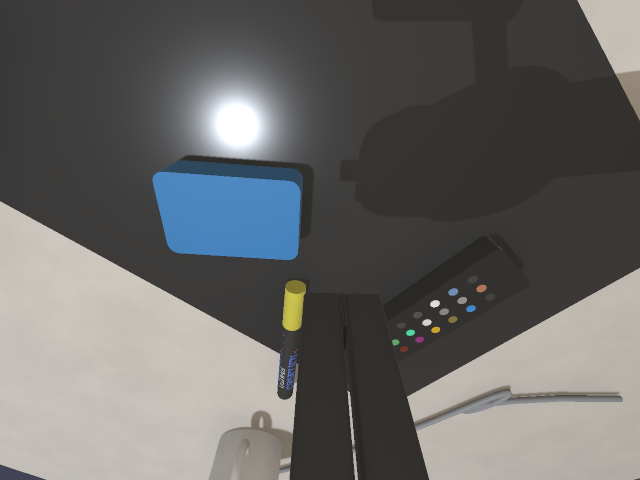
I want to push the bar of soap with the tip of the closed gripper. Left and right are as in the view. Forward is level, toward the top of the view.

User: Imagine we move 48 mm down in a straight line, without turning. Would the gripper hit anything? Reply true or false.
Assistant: false
